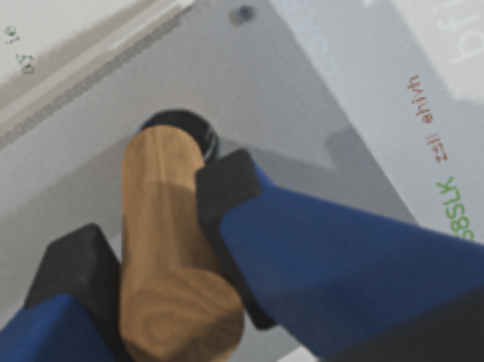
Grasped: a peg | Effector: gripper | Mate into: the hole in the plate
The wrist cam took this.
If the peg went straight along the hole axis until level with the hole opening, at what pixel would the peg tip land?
(162,160)

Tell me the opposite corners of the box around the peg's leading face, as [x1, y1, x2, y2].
[121, 125, 202, 201]

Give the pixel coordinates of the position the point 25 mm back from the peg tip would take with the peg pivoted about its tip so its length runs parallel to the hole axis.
(161,203)

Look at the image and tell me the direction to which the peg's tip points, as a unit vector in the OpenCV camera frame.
[-0.06, -0.28, 0.96]

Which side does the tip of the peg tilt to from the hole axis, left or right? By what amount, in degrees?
3° left

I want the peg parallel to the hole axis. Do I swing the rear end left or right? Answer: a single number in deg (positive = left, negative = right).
3

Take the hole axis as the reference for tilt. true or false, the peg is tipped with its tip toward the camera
true

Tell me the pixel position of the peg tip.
(162,163)

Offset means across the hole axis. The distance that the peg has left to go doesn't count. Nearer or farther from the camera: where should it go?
nearer

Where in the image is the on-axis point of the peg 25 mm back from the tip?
(168,213)

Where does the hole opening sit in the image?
(176,151)

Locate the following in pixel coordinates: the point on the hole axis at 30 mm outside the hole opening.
(178,196)

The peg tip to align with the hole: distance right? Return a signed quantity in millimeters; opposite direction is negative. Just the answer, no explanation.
2.9

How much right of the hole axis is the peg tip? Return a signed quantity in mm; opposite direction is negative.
-2.9

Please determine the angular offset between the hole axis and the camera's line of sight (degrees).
15
